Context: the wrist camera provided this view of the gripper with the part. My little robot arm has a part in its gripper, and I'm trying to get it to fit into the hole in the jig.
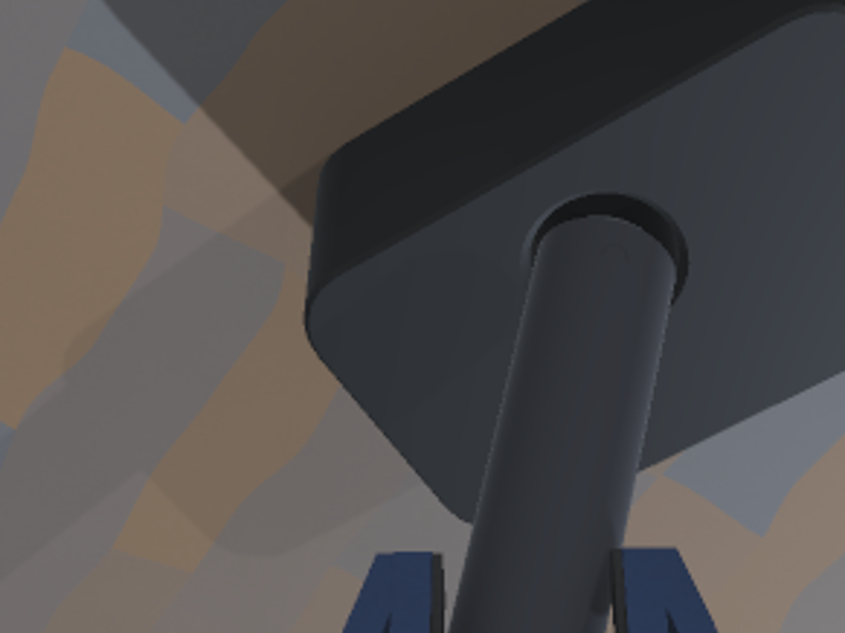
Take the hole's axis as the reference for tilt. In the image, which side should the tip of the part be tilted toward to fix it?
Left

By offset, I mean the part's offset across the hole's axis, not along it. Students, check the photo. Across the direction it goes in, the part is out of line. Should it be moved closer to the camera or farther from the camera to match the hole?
Farther

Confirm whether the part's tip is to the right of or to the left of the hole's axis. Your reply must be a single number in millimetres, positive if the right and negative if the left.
0.6

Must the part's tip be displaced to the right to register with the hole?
No

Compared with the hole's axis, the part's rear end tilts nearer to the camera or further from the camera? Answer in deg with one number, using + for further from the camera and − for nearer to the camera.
17
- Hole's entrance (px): (604, 265)
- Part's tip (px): (609, 251)
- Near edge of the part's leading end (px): (602, 216)
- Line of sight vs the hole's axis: 32°
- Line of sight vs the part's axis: 51°

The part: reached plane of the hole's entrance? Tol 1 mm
No
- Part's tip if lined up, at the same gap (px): (608, 318)
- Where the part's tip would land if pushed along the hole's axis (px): (605, 198)
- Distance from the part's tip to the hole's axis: 8.0 mm
